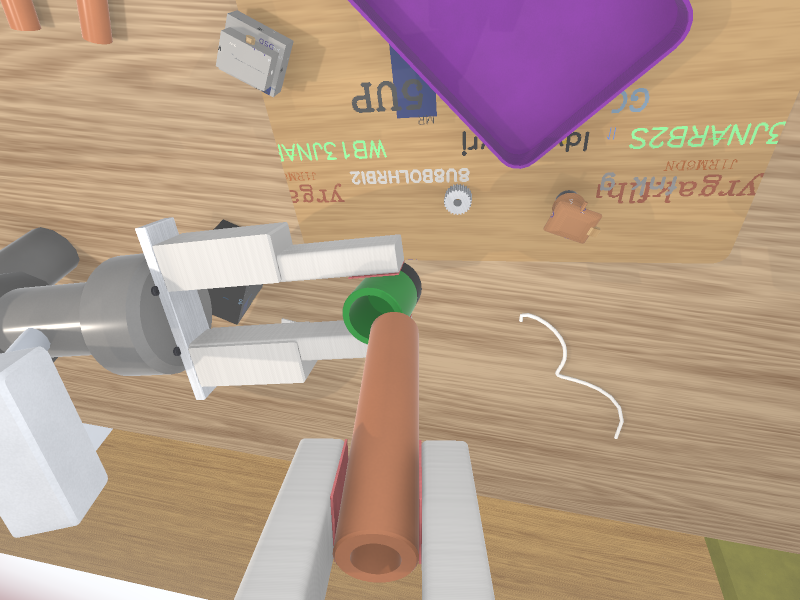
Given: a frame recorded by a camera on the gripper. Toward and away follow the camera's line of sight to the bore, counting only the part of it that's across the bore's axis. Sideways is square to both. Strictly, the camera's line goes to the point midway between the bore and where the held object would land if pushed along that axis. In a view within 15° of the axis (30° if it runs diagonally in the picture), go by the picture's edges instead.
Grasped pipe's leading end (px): [394, 332]
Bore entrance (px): [372, 318]
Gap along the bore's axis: 2.8 mm
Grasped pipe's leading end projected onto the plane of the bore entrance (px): [396, 329]

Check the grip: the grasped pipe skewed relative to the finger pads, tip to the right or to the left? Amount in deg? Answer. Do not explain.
0°
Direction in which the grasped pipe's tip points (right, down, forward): [0.04, -0.49, 0.87]
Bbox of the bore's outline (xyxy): [349, 295, 396, 339]

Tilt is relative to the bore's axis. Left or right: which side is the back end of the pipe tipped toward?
Right

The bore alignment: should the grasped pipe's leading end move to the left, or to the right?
Left
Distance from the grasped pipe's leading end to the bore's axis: 11.6 mm
